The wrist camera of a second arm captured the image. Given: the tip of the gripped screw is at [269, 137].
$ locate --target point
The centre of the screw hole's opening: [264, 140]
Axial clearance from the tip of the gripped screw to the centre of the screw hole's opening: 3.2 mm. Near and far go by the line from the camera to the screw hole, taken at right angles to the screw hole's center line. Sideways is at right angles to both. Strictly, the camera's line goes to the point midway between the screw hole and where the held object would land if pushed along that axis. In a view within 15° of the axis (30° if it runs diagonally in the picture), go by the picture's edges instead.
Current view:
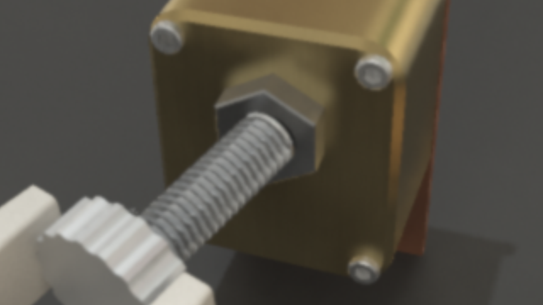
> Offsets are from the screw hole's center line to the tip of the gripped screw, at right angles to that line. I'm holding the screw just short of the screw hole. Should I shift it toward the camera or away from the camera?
I should shift it away from the camera.
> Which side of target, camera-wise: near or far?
Near.
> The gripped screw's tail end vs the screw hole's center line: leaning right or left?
left
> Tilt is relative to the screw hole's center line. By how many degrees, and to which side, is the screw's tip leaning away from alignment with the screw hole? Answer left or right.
15 degrees, right
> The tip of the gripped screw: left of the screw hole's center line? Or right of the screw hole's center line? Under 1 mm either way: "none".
none
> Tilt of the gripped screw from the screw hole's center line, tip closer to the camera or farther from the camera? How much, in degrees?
closer, 13°
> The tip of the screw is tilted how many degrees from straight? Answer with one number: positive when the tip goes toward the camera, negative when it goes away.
+13°
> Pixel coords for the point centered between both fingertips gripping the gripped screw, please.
[124, 269]
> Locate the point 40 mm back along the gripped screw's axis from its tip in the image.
[126, 272]
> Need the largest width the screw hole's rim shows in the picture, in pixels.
67 px
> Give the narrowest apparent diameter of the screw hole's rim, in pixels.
49 px
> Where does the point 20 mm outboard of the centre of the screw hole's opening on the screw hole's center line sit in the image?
[228, 205]
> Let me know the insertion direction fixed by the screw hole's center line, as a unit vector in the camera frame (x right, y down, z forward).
[0.36, -0.62, 0.69]
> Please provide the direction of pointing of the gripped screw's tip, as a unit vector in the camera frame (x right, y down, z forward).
[0.63, -0.60, 0.49]
